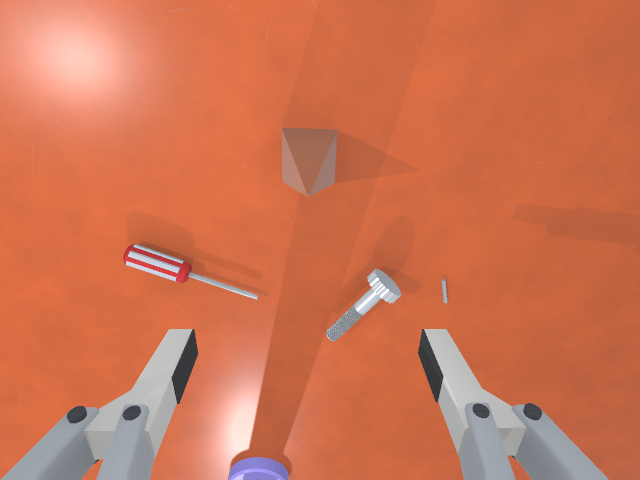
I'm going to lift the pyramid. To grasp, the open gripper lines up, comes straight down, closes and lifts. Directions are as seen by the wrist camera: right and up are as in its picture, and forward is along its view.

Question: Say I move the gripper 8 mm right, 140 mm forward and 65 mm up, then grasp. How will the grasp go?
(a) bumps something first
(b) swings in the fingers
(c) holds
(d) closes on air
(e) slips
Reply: d
